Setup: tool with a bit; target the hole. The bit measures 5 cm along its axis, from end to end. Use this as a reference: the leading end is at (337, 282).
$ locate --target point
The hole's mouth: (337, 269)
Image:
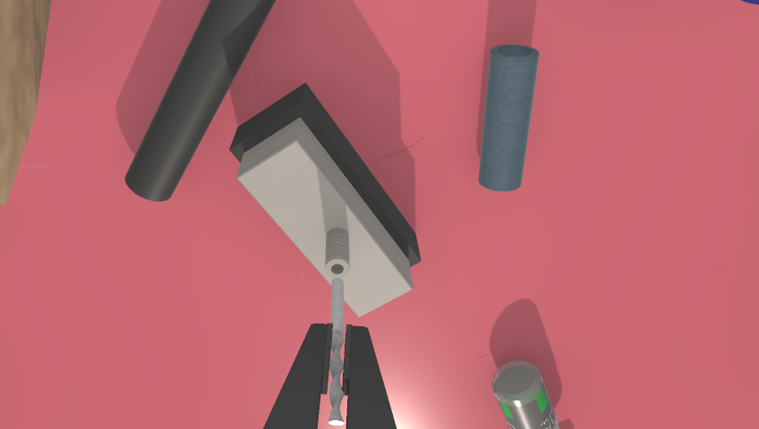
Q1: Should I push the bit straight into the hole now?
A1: Yes. It's lined up and straight, so push it straight in.
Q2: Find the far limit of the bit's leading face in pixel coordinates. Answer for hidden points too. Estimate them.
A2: (337, 286)
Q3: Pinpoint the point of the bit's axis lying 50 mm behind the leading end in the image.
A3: (336, 422)
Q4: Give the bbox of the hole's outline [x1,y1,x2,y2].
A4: [331, 264, 343, 274]
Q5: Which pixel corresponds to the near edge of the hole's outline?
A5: (337, 264)
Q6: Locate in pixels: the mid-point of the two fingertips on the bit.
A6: (339, 332)
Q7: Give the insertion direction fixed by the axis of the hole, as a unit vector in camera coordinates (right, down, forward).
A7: [-0.06, -0.52, 0.85]
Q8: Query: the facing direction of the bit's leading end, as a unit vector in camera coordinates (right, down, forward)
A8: [-0.06, -0.52, 0.85]
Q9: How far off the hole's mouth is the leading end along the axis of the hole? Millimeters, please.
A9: 6.3 mm
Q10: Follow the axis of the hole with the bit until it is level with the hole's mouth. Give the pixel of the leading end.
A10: (337, 269)
